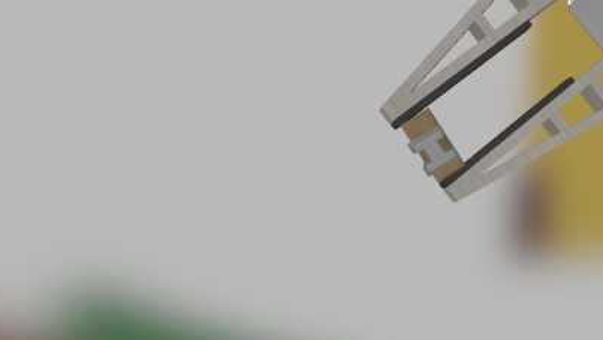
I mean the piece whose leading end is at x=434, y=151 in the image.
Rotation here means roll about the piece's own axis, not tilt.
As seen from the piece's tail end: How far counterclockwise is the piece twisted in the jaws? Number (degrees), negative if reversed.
6
